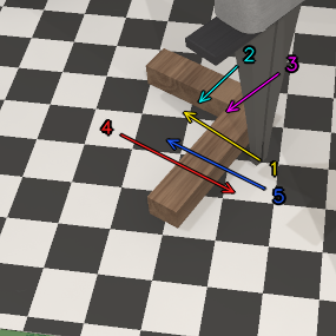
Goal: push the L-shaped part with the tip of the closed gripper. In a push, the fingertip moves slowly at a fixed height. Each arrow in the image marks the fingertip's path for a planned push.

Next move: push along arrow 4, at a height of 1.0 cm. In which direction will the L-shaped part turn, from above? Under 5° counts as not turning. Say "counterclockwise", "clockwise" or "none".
counterclockwise
